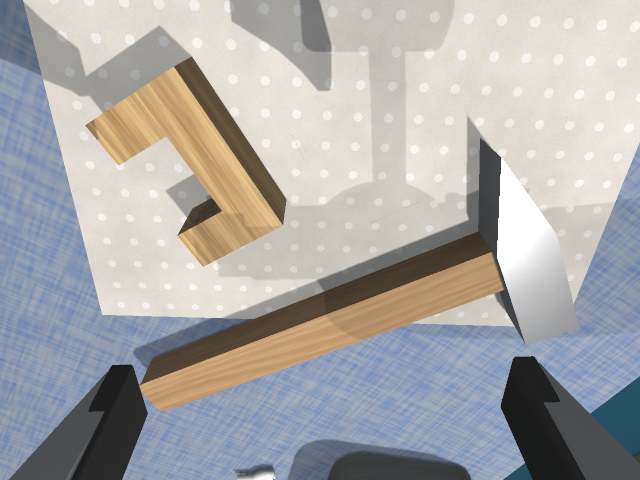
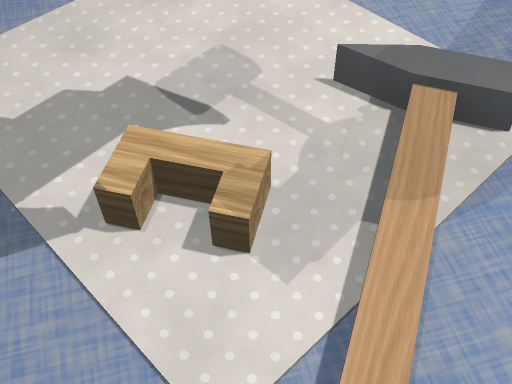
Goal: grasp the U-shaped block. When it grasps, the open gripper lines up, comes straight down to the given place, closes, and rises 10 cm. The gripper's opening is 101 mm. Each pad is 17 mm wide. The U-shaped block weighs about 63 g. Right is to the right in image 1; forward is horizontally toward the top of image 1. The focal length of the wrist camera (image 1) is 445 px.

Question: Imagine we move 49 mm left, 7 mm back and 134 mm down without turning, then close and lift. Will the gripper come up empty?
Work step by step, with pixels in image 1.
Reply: Open fingertips: [137, 206] and [322, 202]
Their height above the table: 13 mm
Way in: clear.
The fingers overlap it by 19 mm from their tips.
Width at the pads: 55 mm
Once gripped, the pads press on it head-on.
Weight: about 63 g
Center of mass: [204, 162], 30 mm horizontally from the middle of where it's gripped
The pads can hold that.
Answer: No
